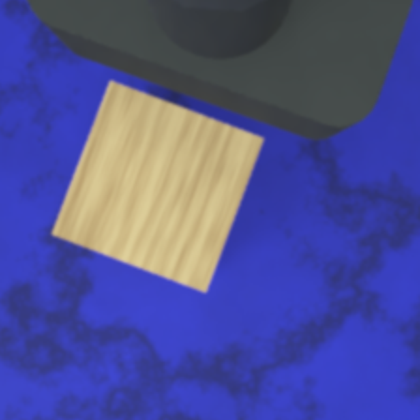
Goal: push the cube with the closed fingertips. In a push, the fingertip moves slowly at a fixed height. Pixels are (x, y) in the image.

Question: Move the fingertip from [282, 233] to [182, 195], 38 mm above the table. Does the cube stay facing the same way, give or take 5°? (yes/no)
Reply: yes
